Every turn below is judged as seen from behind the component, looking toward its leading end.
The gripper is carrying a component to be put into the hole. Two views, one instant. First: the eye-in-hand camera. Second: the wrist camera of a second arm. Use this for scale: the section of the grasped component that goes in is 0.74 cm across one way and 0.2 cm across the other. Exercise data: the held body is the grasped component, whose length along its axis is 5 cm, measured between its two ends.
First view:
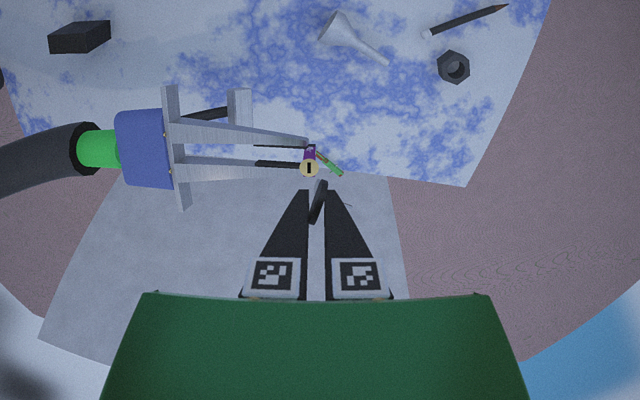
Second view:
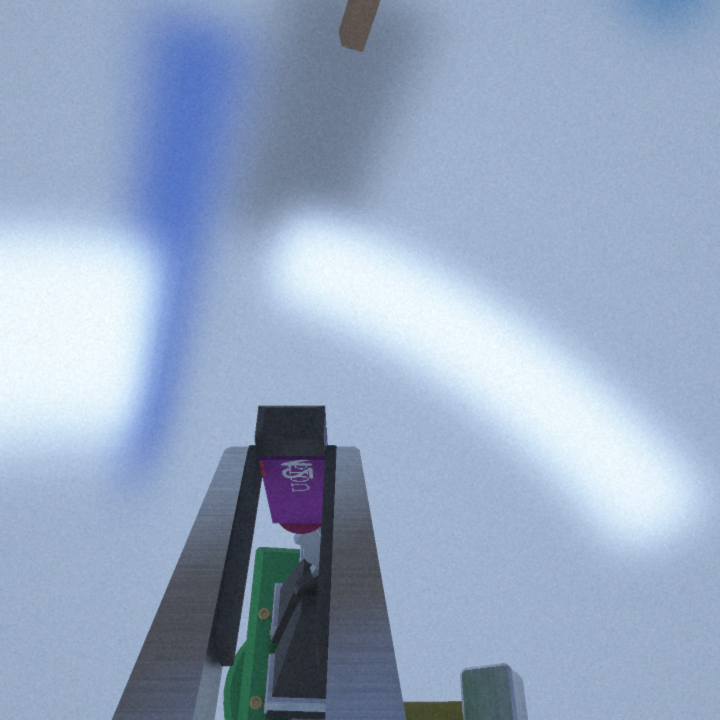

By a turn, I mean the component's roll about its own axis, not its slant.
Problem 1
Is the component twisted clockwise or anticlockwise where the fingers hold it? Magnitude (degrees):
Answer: Clockwise, 19 deg
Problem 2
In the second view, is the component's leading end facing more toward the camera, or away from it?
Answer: Toward
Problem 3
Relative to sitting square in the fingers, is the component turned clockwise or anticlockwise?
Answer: Clockwise
